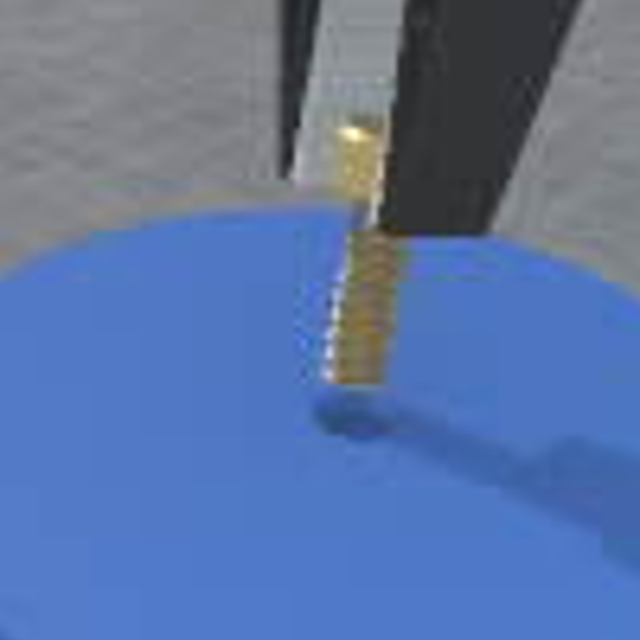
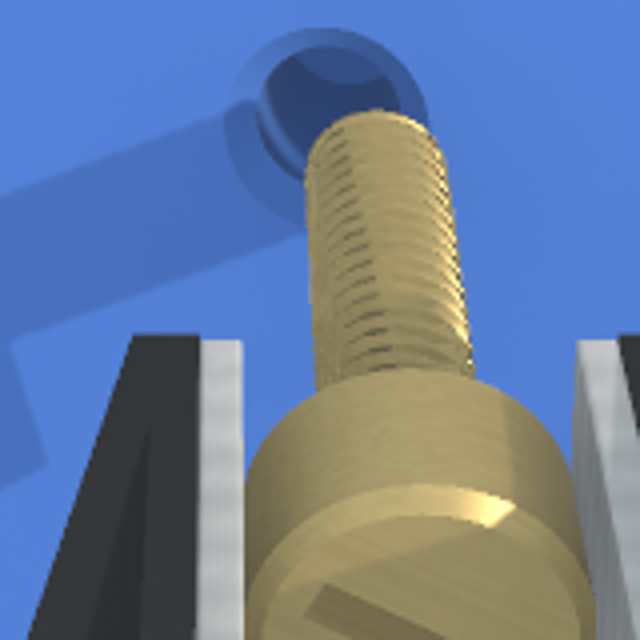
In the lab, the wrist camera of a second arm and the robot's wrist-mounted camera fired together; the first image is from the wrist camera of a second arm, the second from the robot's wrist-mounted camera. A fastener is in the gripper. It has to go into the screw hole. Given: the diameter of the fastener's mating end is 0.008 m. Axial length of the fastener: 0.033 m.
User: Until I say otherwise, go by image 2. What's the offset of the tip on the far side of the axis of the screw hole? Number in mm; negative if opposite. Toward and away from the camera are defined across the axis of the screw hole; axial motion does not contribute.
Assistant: 0.3
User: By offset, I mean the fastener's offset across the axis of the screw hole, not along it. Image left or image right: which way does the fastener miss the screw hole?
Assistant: Image right
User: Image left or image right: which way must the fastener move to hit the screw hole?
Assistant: Image left
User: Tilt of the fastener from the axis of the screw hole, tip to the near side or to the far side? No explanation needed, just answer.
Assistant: Near side
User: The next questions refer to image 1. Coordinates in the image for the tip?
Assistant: (351, 379)
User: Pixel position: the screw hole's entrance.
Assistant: (357, 413)
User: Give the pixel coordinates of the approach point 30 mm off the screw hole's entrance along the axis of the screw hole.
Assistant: (373, 202)
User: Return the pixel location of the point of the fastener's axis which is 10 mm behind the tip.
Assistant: (365, 305)
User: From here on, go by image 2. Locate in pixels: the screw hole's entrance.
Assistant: (326, 129)
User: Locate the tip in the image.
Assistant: (375, 169)
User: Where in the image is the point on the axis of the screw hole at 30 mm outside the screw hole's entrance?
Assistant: (274, 395)
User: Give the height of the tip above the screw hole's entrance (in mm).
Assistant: 3.2 mm
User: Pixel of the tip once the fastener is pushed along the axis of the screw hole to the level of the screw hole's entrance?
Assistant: (378, 145)
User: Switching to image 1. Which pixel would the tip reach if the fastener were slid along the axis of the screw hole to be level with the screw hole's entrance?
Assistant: (349, 400)
